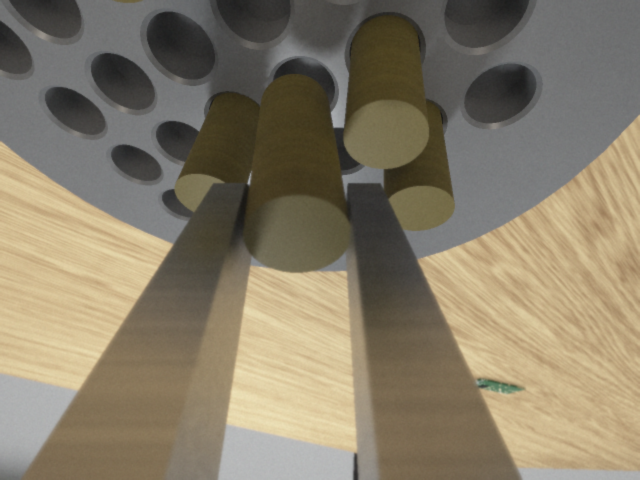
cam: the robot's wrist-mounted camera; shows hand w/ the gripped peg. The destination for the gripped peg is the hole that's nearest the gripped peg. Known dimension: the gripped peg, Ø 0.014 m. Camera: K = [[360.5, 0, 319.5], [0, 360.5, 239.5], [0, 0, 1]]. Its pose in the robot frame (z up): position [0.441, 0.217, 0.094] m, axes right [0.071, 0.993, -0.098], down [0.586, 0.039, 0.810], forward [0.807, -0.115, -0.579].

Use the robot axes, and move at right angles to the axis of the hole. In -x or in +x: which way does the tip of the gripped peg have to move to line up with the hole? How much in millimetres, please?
+x, 4 mm
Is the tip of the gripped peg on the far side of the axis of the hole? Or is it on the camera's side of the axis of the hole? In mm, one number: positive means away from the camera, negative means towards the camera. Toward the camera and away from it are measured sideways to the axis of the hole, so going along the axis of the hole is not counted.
-4
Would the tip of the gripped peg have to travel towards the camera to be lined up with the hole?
No
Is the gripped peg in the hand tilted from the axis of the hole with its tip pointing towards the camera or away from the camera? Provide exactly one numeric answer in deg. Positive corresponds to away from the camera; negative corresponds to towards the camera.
12
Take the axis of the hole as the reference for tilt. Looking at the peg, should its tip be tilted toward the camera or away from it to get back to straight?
toward
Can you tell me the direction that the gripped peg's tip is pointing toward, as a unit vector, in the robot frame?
[0.16, -0.17, -0.97]
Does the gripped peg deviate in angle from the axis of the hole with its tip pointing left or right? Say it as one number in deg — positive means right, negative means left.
-6
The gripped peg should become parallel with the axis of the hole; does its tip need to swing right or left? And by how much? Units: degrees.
Right, 6°
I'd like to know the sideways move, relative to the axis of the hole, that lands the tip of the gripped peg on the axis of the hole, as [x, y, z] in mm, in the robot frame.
[3.9, -0.4, 0.0]
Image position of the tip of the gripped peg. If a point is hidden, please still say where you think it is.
(295, 109)
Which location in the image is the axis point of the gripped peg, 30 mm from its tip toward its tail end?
(297, 202)
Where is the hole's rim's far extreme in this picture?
(297, 117)
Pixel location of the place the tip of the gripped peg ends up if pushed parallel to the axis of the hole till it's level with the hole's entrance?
(303, 75)
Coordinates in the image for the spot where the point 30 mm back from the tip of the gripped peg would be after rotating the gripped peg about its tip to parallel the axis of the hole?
(268, 225)
